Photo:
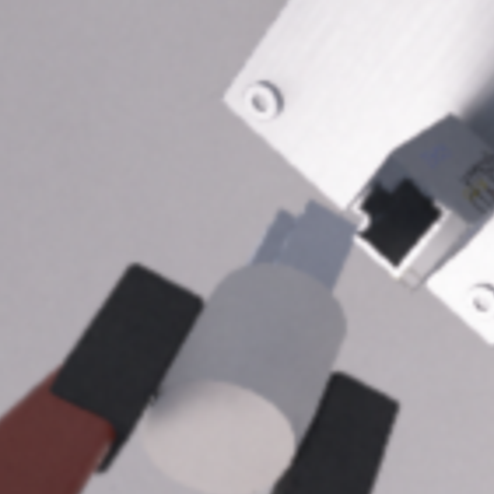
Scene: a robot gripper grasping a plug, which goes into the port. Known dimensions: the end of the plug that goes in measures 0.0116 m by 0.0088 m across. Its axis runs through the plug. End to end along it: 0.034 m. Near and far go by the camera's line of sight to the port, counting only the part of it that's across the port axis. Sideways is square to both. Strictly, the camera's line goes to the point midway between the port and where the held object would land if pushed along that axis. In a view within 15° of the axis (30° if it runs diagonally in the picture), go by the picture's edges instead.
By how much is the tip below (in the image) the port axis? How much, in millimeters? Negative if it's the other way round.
-4.3

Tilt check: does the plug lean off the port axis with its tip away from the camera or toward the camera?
away

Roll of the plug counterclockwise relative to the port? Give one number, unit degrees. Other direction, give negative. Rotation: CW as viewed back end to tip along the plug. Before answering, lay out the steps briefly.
Across its tip, its midline runs from x=279, y=224 to x=346, y=262
Matched to the port, that would run from x=280, y=224 to x=345, y=263
So it's rolled about 2° counterclockwise
Answer: 2

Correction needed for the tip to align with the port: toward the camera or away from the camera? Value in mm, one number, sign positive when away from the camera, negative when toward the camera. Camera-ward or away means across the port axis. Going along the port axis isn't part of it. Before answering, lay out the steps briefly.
Tip at x=313, y=243, port at x=400, y=224
Gap along the axis ≈ 10.2 mm
Pushed straight in, it lands at x=356, y=214
Its miss has a component of 28.6 px away from the camera
Scale that way ≈ 6.49 px/mm
Offset = 28.6 / 6.49 = 4.4 mm
Answer: -4.4
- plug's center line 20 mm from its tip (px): x=263, y=348
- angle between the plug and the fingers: 0°
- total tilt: 18°
